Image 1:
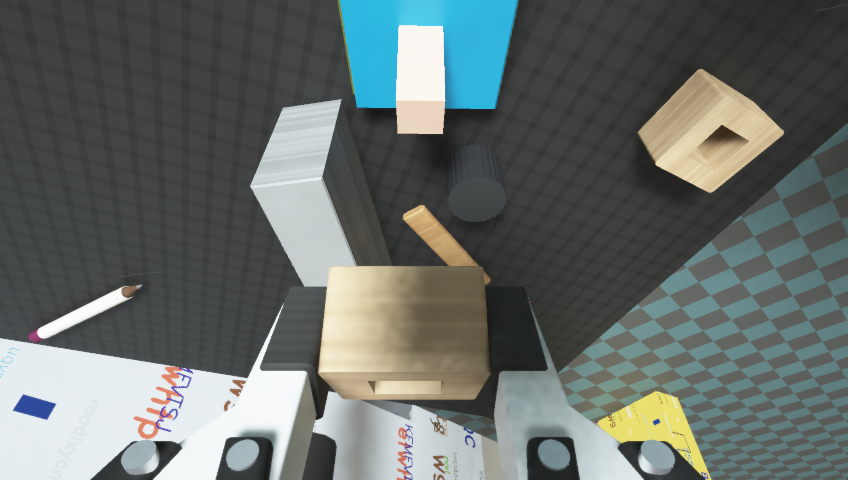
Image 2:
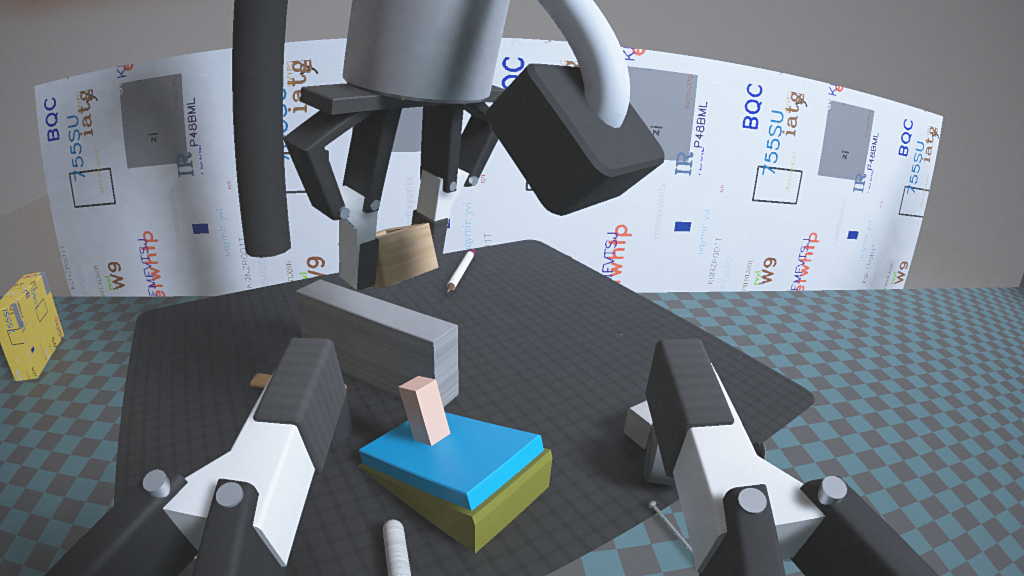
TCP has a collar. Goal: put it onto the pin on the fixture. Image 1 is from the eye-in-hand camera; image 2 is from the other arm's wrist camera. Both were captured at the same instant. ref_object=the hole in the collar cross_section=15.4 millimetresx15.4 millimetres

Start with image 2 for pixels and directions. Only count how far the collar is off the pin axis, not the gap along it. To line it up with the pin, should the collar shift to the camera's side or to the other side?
the camera's side

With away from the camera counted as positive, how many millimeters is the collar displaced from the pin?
2 mm
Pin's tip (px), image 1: (420, 117)
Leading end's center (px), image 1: (408, 293)
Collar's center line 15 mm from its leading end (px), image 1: (407, 356)
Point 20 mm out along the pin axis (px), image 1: (420, 173)
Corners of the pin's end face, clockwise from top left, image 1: (395, 100), (445, 100), (442, 133), (397, 133)
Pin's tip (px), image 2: (417, 383)
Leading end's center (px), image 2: (393, 277)
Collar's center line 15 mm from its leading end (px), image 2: (386, 247)
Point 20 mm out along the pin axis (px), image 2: (407, 346)
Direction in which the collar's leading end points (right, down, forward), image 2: [0.19, 0.95, 0.23]
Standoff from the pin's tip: 54 mm
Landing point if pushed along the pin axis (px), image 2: (419, 380)
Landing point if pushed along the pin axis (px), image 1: (411, 120)
